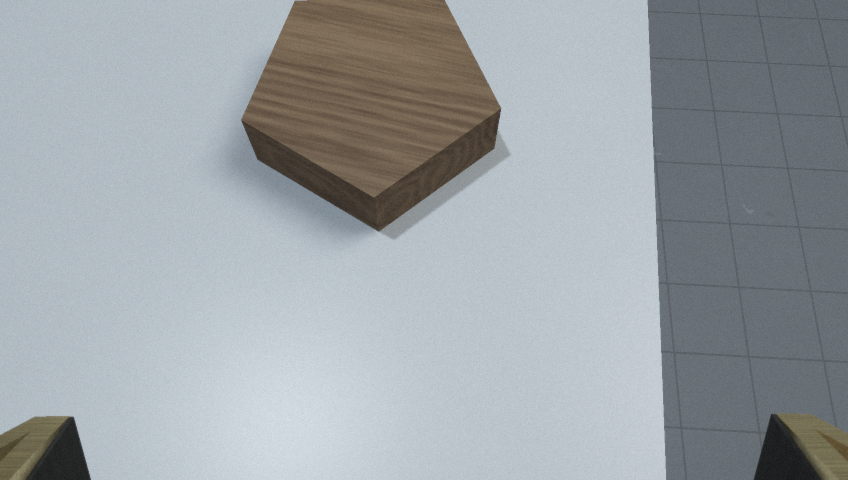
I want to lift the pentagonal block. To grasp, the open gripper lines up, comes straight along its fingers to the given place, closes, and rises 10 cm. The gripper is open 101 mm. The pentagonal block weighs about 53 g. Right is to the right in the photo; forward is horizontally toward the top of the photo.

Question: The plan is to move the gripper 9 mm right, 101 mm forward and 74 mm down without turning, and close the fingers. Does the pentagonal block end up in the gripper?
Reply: No.

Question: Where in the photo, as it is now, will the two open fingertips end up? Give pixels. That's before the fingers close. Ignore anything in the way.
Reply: [289, 148] and [617, 147]

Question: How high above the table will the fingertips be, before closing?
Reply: 11 mm

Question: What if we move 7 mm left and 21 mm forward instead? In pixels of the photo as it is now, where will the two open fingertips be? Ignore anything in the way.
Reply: [66, 327] and [688, 325]
